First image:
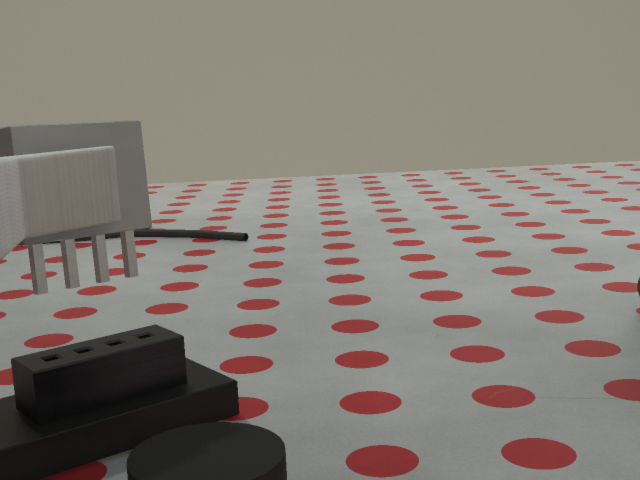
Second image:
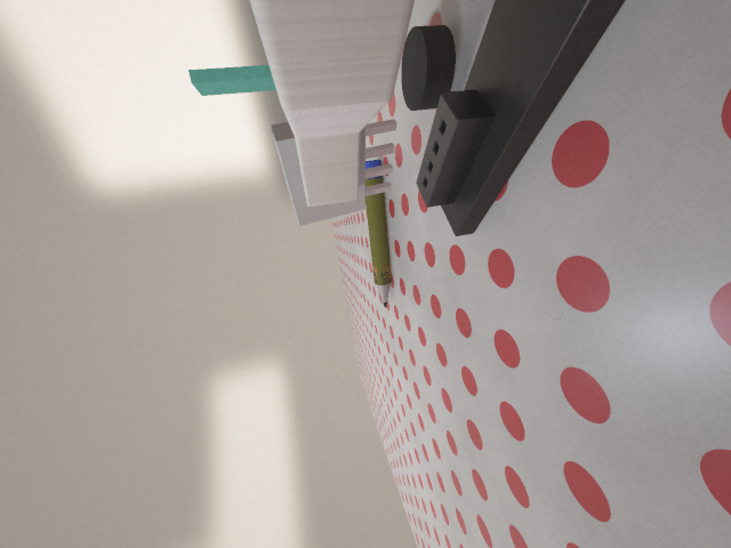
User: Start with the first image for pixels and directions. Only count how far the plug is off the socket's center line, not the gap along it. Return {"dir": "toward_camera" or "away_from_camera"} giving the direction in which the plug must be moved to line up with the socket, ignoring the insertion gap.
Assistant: {"dir": "away_from_camera"}
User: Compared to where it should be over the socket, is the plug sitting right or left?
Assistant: left
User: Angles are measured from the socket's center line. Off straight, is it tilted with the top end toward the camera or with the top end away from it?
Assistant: Top away
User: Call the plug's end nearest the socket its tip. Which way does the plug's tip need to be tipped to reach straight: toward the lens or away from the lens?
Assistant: Away from the lens, by 6°.
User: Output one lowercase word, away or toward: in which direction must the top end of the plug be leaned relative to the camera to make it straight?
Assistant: toward
